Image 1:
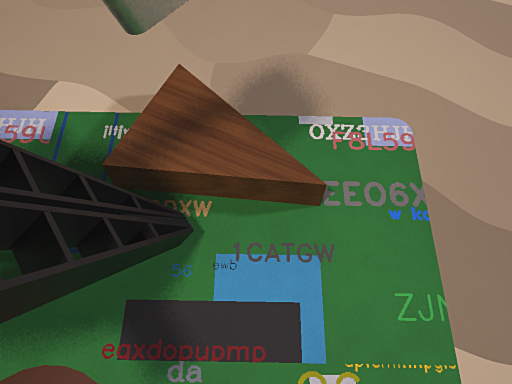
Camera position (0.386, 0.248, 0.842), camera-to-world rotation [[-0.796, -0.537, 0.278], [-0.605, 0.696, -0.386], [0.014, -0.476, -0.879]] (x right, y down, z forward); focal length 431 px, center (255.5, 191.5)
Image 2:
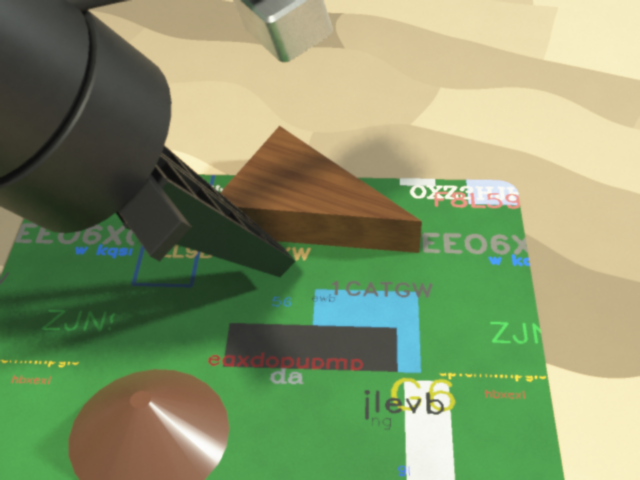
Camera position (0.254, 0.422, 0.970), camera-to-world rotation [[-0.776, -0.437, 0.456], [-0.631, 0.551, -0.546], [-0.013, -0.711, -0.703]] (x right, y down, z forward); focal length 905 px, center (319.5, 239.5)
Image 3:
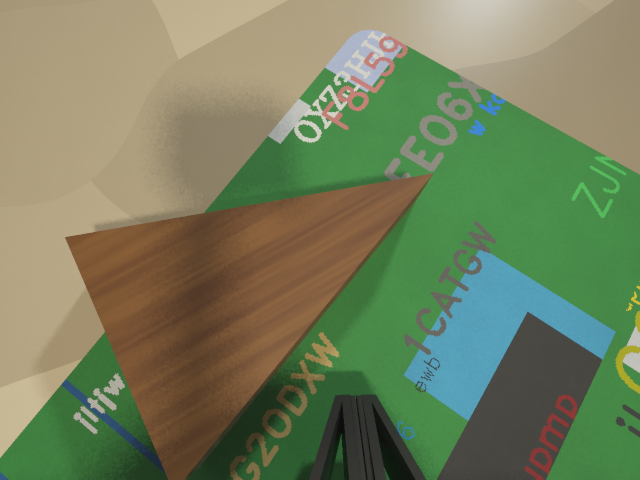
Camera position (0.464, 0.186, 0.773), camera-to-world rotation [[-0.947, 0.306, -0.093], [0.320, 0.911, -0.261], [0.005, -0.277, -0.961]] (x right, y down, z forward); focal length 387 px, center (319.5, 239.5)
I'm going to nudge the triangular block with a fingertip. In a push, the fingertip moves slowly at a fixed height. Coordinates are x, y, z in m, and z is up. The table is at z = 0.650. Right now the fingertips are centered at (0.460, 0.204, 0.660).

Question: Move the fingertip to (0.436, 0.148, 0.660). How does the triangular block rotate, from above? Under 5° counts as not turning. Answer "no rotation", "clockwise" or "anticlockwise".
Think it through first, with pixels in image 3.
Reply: The push goes from (355, 411) to (362, 201).
In image 3, it goes mostly up.
The center of mass is at (238, 293).
The push's line passes right of the center of mass.
Pushing up, right of the center of mass, turns it counterclockwise.
Answer: anticlockwise
